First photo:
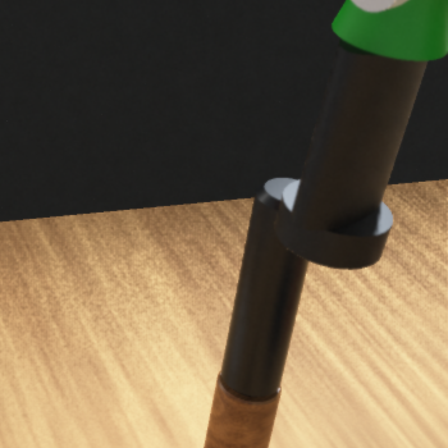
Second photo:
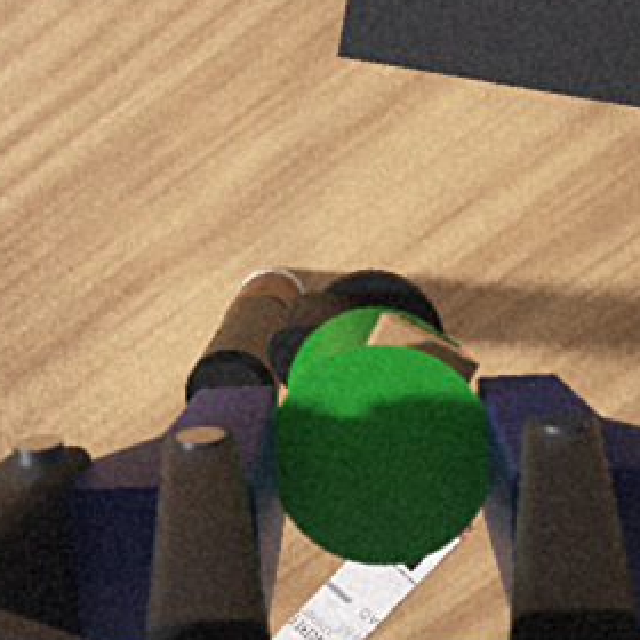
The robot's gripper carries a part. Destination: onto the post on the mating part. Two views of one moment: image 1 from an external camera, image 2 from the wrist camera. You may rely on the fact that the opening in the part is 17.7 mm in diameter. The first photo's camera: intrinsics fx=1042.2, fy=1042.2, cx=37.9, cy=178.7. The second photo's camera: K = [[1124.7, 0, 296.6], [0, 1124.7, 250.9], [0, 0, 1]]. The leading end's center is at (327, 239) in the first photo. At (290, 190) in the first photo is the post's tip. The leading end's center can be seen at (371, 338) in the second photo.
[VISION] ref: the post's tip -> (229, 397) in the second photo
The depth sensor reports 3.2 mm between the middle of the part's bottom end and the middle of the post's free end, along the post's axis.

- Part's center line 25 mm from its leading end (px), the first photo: (355, 146)
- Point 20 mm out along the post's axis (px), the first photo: (304, 121)
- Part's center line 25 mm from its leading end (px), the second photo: (373, 362)
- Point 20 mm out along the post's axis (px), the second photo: (216, 427)
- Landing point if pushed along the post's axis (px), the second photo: (371, 335)
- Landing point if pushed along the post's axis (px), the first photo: (324, 250)
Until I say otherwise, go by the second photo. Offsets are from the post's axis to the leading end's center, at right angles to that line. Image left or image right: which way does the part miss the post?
Image right
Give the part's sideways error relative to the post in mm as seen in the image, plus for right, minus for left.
+26.1 mm
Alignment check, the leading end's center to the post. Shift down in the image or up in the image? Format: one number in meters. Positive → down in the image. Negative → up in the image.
0.0120
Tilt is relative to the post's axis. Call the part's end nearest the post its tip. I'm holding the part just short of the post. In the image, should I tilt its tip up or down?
Up
